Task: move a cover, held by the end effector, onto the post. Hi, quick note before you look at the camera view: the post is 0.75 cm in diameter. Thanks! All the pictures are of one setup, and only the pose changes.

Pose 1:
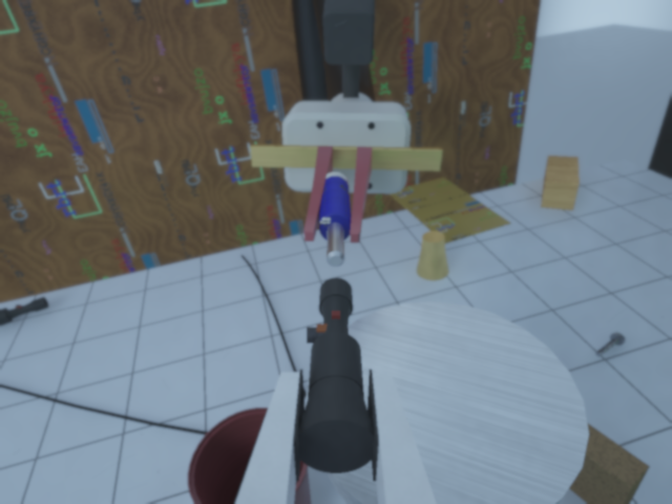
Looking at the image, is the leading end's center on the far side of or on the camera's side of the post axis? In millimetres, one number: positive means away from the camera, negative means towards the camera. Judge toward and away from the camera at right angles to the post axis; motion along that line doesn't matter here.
0
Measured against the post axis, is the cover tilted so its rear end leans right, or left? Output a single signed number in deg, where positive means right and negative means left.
0
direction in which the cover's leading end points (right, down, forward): [0.00, -0.49, 0.87]

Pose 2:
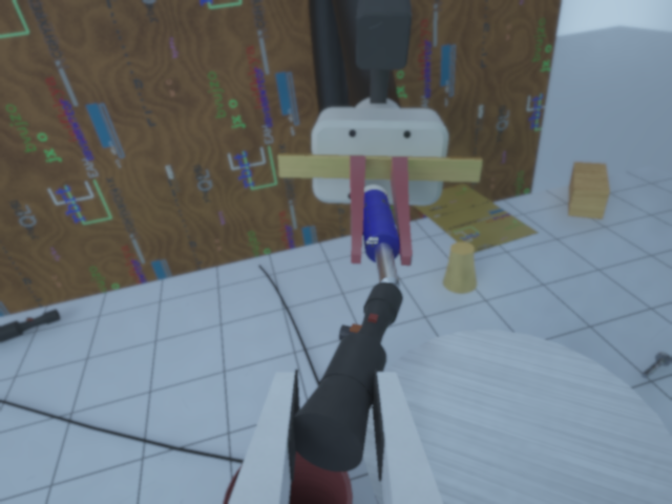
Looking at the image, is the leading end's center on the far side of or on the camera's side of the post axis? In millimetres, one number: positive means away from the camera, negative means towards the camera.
0
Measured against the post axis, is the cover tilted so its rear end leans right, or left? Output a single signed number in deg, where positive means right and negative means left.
-18
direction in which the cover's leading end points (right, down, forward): [0.32, -0.45, 0.83]

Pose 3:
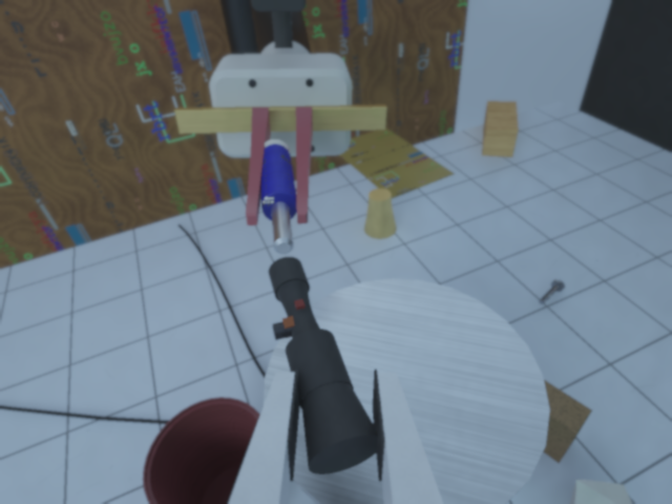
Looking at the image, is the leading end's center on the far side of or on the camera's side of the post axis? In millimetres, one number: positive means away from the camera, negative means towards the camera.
-2
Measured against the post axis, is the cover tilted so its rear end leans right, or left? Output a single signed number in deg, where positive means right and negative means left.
9
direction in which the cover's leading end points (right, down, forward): [-0.30, -0.67, 0.68]

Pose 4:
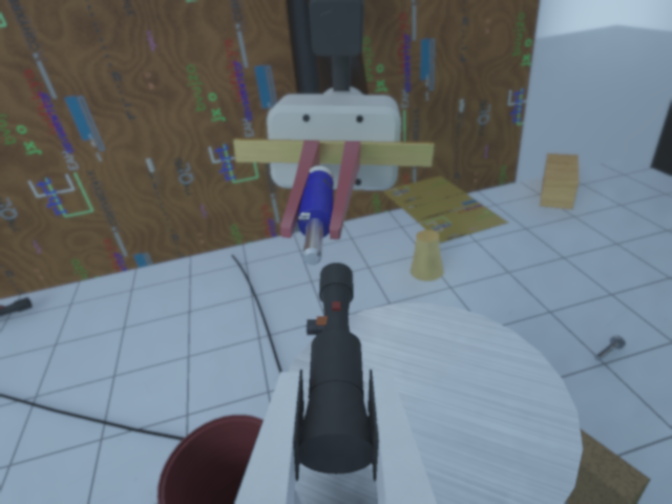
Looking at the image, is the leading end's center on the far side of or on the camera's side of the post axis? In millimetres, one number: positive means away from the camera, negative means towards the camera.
-1
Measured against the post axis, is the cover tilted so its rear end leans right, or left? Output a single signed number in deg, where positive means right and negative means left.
0
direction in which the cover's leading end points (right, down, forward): [0.00, -0.62, 0.79]

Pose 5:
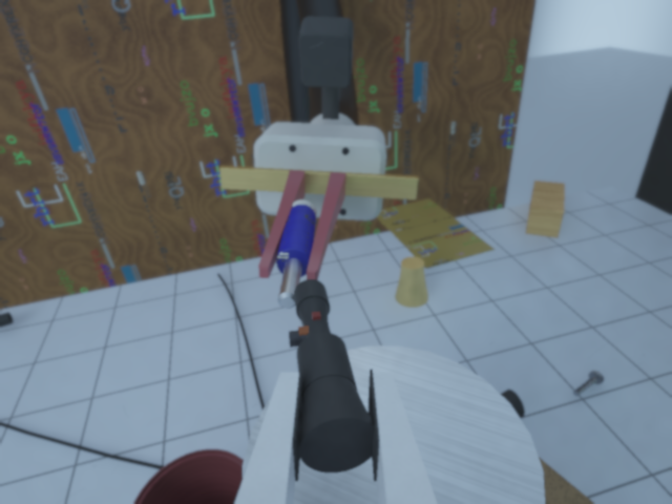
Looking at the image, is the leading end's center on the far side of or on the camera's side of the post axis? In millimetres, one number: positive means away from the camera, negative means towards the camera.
-9
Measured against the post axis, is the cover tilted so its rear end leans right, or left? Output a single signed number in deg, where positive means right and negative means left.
9
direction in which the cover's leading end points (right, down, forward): [-0.16, -0.47, 0.87]

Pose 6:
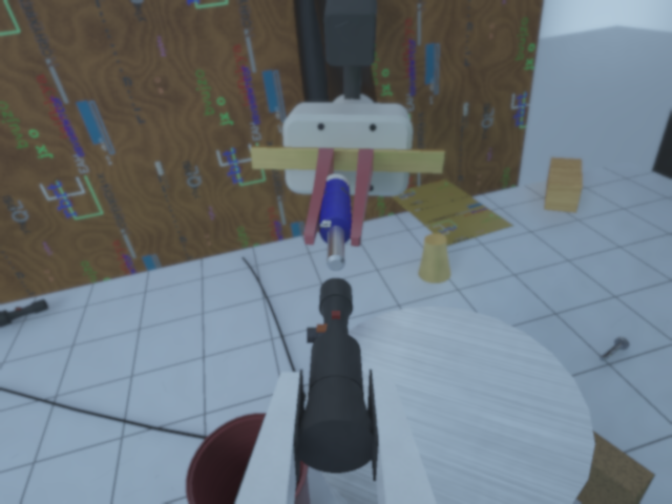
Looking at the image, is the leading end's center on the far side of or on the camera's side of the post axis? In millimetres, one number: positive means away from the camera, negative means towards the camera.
0
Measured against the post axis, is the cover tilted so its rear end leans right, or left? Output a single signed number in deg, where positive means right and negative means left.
0
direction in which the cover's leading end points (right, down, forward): [0.00, -0.49, 0.87]

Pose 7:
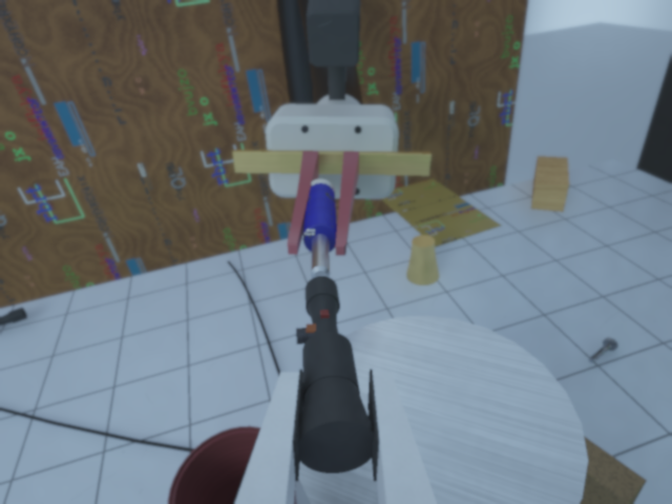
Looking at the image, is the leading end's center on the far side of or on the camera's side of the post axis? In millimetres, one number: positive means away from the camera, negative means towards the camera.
-1
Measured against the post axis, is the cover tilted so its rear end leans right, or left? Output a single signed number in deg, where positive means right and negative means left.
3
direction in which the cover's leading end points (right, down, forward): [-0.09, -0.50, 0.86]
